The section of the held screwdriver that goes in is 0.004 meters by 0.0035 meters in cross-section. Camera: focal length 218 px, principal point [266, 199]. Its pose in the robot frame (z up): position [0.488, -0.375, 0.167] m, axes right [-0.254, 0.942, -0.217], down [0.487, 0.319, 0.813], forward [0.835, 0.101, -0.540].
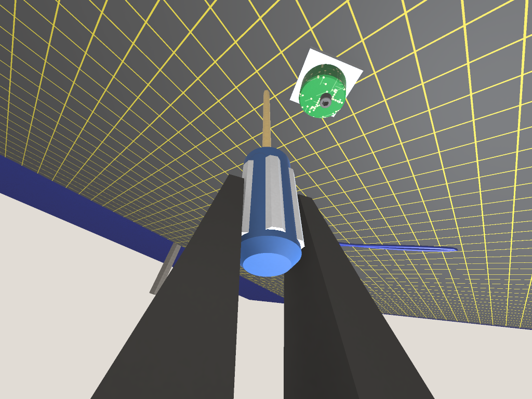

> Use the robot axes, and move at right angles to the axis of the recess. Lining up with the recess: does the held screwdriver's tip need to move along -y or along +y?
+y
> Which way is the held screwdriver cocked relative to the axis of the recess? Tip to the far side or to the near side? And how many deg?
Far side, 13°
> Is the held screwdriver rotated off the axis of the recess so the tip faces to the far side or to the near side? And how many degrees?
Far side, 13°
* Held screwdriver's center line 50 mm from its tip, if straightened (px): [246, 142]
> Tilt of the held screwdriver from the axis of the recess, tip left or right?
Left
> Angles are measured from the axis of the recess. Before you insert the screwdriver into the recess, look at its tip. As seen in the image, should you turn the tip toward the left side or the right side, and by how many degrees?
The right side, 11 degrees
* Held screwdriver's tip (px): [266, 92]
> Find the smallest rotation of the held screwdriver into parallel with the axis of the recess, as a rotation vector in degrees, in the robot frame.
[9, 14, 0]
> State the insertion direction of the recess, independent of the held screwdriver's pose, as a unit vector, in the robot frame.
[0.00, 0.00, -1.00]
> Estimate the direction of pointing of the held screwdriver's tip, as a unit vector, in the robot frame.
[0.24, -0.16, -0.96]
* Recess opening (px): [325, 103]
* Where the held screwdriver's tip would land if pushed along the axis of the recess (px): [267, 90]
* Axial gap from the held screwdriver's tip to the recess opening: 3 mm
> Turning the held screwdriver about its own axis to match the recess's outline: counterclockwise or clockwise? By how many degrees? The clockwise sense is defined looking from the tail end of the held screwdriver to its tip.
Unclear from this view: probably between 27° clockwise and 15° counterclockwise. A closer look or another angle would help.
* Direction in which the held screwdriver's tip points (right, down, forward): [0.00, -0.71, 0.70]
